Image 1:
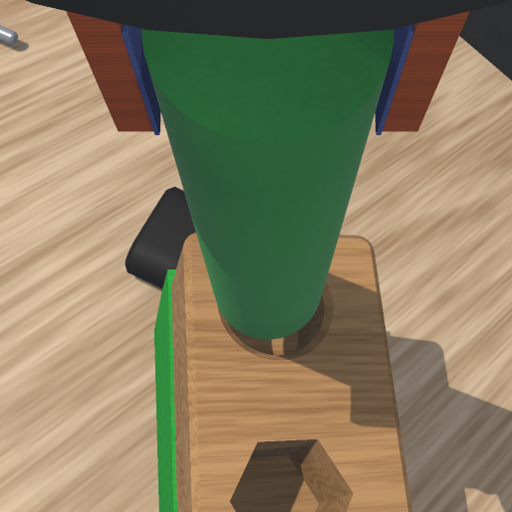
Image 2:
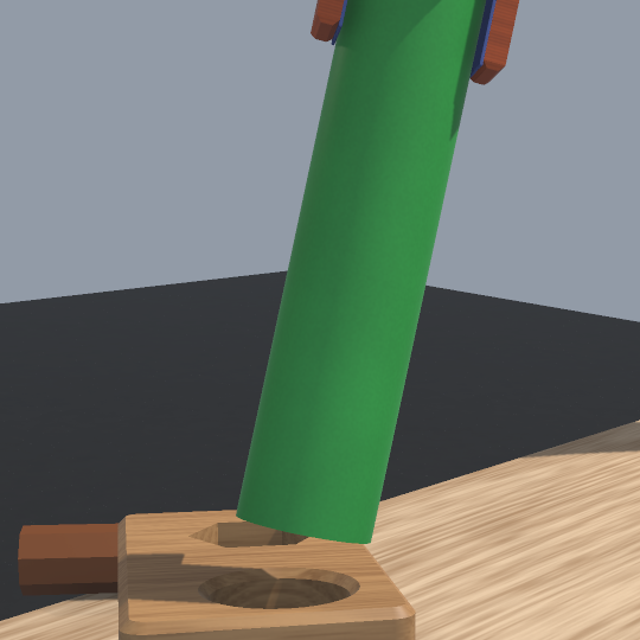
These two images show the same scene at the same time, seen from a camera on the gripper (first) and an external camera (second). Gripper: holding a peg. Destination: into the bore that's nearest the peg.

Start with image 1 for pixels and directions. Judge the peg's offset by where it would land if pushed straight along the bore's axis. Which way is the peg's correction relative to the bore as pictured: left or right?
Right
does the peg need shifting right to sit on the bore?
yes
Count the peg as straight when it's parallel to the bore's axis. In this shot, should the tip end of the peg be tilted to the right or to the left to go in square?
It should be tilted to the left.
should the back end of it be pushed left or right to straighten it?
right
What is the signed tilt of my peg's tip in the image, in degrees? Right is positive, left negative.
13°
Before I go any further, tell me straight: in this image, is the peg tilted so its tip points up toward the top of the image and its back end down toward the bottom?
Yes
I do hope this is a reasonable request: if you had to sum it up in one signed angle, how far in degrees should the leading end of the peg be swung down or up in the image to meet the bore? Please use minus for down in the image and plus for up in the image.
-6°
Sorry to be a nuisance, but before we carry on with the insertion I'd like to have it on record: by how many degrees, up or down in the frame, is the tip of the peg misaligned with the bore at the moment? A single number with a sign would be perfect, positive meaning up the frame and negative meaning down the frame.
+6°
